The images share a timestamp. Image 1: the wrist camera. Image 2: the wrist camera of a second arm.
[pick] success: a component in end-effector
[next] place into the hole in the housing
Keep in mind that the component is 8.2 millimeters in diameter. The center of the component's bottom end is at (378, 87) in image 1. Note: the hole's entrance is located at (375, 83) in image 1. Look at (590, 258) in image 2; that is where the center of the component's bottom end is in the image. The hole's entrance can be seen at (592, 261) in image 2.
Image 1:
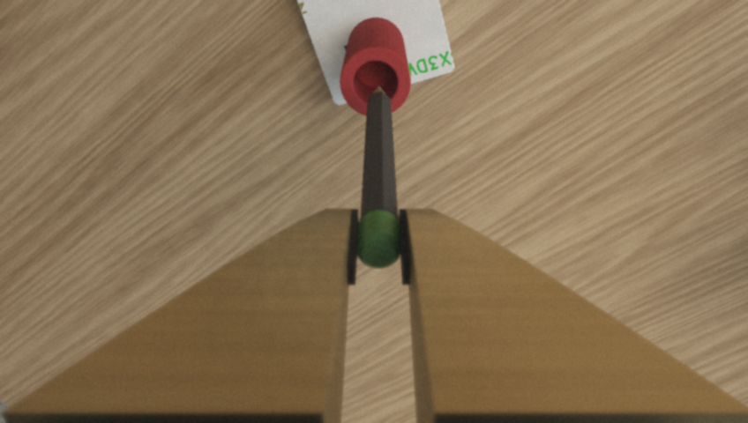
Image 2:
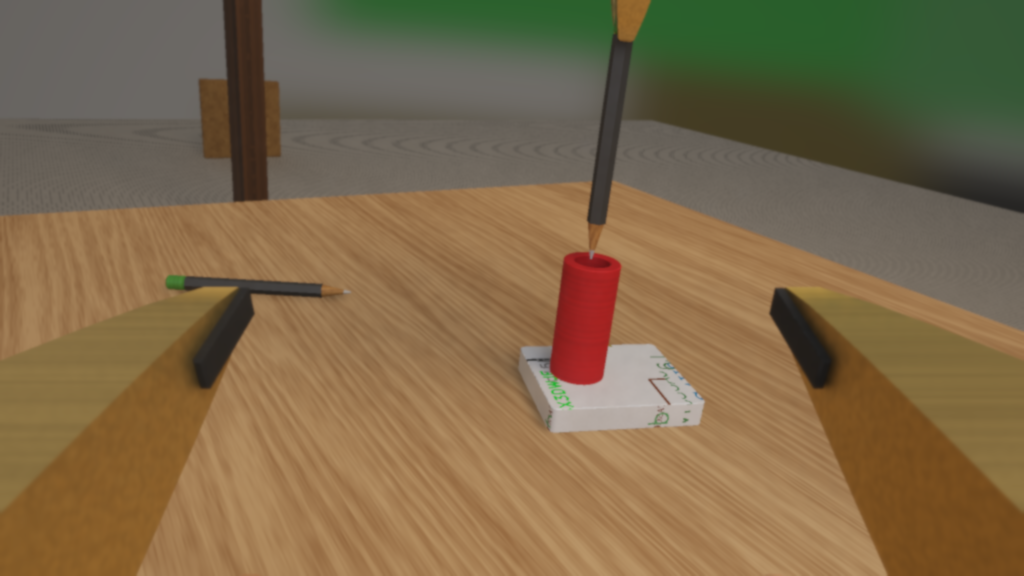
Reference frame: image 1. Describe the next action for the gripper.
It's lined up and straight, so guide it straight in.
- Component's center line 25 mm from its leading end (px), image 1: (378, 112)
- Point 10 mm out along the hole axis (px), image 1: (375, 92)
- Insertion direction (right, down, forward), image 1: [0.00, -0.50, 0.86]
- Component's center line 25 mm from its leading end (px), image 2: (599, 201)
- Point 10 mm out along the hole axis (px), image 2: (595, 239)
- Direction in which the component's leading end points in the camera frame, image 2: [-0.10, 0.93, 0.37]
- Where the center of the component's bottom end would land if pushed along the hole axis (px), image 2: (590, 261)
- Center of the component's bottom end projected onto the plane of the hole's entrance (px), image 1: (378, 86)
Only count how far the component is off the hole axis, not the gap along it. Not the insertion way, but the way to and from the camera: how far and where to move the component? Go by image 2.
1.3 mm farther from the camera
